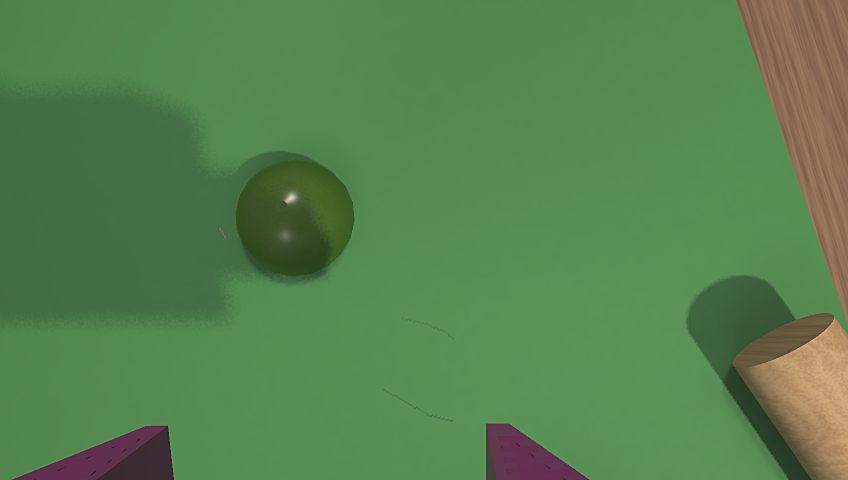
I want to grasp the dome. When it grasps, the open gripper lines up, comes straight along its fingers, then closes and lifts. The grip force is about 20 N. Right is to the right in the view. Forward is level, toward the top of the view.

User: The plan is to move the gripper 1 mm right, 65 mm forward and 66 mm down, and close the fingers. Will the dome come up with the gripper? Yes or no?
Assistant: No

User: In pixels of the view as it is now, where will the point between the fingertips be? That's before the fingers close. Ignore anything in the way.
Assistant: (376, 191)

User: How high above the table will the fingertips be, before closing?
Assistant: 13 mm

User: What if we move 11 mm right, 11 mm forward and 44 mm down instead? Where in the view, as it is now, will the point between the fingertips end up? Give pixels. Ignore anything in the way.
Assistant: (404, 377)

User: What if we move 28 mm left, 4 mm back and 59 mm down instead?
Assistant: (266, 428)

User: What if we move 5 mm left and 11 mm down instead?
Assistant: (313, 442)
